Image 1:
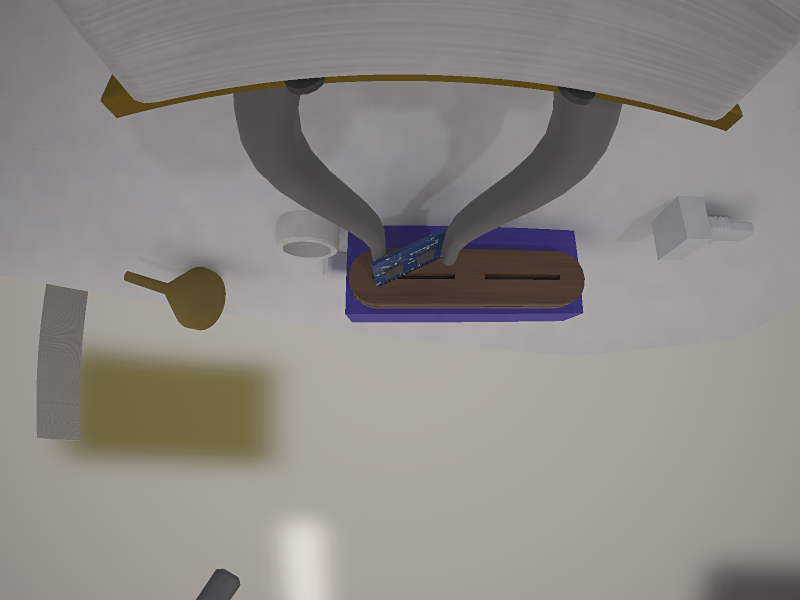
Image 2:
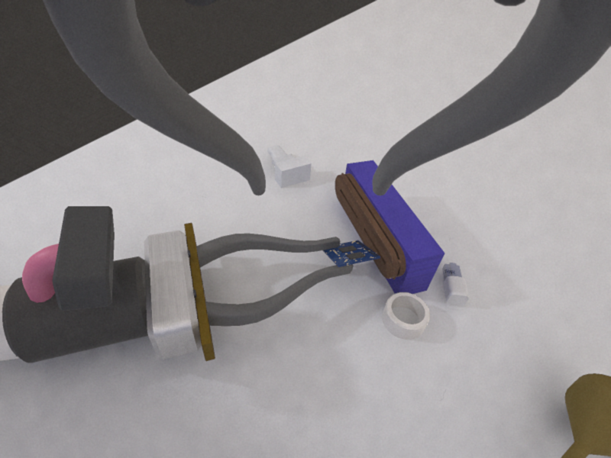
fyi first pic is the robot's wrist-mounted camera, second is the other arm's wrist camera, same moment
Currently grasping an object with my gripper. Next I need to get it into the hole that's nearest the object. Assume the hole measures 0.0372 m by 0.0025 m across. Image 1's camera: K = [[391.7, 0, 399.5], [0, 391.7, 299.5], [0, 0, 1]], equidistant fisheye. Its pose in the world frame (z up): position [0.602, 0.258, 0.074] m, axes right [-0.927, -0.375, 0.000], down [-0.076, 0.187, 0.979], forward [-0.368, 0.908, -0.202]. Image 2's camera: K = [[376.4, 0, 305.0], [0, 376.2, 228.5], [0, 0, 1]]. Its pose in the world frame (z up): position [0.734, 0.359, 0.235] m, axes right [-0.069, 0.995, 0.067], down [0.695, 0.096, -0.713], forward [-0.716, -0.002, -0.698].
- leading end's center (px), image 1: [414, 268]
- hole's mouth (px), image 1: [413, 276]
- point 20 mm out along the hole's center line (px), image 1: [415, 263]
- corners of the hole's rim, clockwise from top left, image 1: [372, 273], [454, 273], [455, 279], [372, 278]
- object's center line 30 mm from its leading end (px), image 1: [416, 245]
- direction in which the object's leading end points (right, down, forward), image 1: [0.00, 0.20, 0.98]
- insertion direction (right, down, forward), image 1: [0.00, 0.20, 0.98]
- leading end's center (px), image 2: [368, 248]
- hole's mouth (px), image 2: [374, 245]
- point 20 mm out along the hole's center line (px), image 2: [350, 250]
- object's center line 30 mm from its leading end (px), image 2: [332, 256]
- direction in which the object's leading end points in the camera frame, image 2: [0.95, -0.17, 0.27]
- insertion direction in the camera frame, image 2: [0.95, -0.17, 0.27]
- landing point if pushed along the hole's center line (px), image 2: [373, 247]
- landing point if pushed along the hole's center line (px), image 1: [413, 271]

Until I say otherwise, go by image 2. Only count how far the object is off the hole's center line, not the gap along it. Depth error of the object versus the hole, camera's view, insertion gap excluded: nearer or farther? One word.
farther

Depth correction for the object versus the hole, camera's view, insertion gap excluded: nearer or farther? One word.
nearer

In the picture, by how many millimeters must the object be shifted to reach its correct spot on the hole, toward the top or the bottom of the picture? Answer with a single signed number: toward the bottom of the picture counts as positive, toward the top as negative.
-1.4 mm

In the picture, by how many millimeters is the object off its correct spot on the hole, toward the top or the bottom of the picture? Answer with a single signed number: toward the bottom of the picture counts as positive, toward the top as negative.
+1.4 mm

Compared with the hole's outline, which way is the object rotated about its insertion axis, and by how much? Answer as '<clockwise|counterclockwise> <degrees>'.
counterclockwise 26

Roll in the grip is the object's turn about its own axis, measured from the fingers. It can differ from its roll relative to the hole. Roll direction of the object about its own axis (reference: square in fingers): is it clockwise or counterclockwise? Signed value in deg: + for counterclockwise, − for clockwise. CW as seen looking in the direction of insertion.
+26
